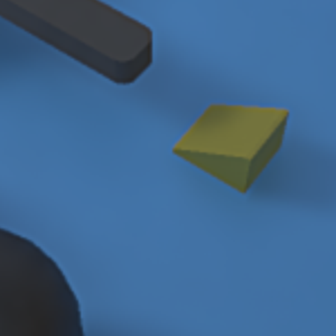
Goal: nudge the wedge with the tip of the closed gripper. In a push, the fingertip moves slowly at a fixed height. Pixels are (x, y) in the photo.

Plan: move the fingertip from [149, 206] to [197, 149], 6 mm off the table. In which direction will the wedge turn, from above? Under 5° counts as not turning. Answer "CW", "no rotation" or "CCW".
CW
